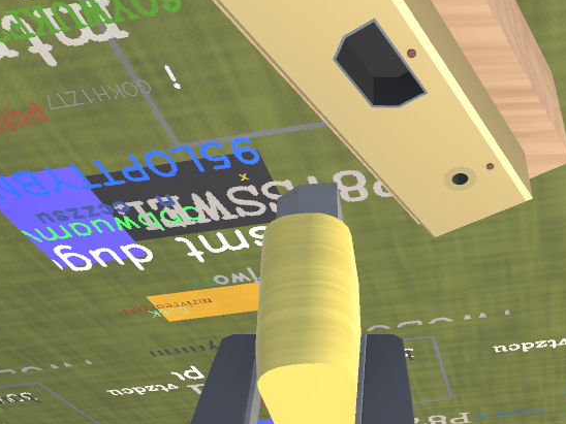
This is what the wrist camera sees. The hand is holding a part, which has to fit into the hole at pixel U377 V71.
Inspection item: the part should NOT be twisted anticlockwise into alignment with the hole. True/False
False
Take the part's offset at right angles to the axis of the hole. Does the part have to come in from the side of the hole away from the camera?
Yes
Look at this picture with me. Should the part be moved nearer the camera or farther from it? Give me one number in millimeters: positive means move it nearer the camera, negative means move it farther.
+9.4 mm
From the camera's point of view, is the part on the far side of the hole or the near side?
The far side
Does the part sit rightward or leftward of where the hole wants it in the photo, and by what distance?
Leftward, 11.8 mm
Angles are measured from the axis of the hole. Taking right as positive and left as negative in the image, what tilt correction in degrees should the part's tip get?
3.1°
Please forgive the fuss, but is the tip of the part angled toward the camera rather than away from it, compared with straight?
No
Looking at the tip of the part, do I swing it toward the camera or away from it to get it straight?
Toward
